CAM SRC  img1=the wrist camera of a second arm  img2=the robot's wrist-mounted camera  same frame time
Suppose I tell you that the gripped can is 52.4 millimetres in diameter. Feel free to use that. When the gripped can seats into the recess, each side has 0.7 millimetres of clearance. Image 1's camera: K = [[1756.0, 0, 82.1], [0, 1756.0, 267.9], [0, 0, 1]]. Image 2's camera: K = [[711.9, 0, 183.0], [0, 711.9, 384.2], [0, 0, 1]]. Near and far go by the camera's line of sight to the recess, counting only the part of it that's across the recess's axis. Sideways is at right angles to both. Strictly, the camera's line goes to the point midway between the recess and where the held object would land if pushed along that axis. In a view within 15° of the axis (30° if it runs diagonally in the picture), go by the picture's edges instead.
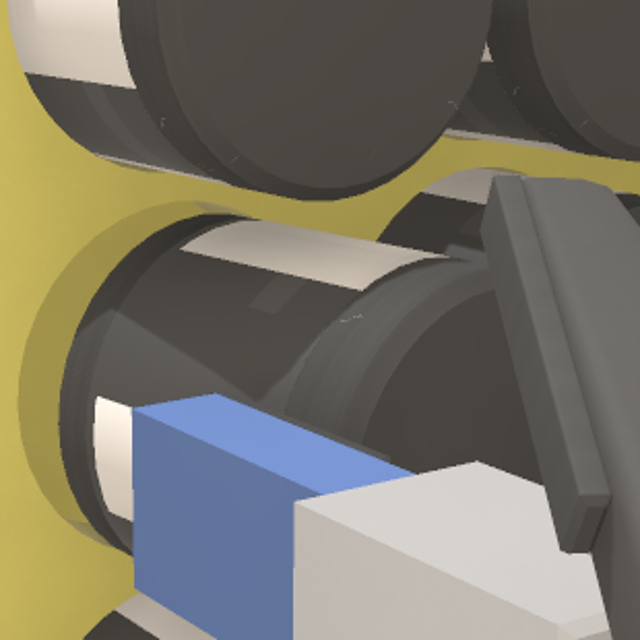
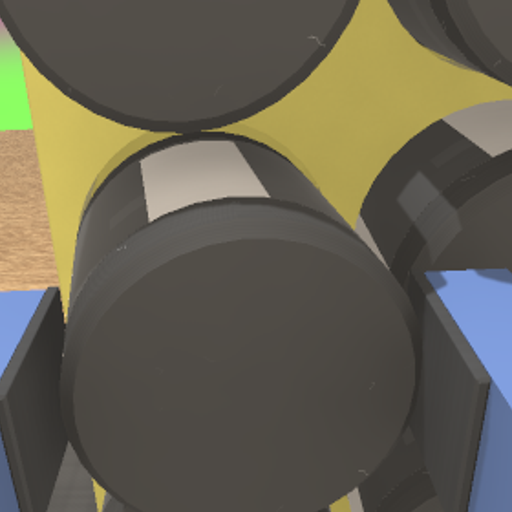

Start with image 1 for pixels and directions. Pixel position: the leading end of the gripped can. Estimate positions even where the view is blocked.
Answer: [193, 387]

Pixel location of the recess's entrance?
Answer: [177, 379]

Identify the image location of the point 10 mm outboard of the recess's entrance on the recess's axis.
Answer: [214, 394]

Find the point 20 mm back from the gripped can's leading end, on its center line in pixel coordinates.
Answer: [287, 417]

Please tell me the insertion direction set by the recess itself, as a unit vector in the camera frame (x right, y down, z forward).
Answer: [-0.49, -0.16, 0.85]

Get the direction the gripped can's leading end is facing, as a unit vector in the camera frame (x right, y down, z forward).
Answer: [-0.60, -0.16, 0.78]

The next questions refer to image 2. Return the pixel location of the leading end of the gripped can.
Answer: [202, 260]

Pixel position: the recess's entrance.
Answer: [203, 251]

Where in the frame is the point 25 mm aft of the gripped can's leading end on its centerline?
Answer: [218, 311]

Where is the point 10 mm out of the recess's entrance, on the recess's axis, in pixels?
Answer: [202, 269]

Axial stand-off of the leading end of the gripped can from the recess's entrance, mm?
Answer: 4.6 mm

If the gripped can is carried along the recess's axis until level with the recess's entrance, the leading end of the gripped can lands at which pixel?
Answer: [203, 252]

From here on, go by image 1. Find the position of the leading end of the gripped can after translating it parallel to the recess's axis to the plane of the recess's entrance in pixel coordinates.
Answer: [176, 380]

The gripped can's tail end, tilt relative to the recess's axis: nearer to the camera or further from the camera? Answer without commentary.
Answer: further

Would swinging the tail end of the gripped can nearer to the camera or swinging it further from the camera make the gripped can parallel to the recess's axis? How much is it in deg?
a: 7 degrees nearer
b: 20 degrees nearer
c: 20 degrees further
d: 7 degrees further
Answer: a

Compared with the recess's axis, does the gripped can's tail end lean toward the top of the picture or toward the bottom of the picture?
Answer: up

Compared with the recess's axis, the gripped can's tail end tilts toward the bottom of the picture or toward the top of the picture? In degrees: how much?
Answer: 3 degrees up

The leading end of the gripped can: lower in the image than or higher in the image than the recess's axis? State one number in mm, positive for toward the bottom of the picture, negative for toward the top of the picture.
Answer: 0.2
